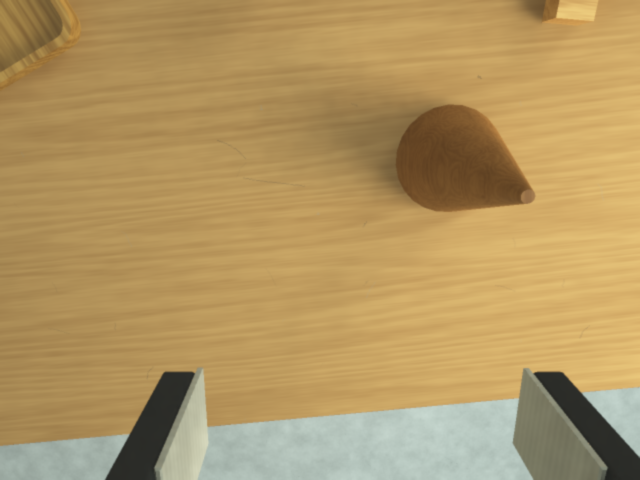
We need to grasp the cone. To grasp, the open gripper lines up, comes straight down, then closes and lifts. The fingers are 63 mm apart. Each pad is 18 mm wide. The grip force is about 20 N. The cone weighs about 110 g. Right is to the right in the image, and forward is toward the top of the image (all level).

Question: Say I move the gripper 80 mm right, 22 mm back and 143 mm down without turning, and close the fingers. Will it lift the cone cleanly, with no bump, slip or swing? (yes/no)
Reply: no
